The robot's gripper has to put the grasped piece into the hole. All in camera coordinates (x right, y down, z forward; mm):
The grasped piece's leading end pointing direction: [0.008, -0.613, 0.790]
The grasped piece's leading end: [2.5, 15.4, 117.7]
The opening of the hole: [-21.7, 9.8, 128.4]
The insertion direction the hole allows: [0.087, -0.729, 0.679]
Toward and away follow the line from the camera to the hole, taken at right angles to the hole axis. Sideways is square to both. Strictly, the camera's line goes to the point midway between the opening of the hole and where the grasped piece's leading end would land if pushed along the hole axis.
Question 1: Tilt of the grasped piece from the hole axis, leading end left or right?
Left

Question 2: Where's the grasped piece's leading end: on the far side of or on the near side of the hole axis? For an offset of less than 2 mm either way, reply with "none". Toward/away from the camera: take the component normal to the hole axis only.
Near side

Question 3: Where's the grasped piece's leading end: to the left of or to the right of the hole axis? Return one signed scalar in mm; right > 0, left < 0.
24.1

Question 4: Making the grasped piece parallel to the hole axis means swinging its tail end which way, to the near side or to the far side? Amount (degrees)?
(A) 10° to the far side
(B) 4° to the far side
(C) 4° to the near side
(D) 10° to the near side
A
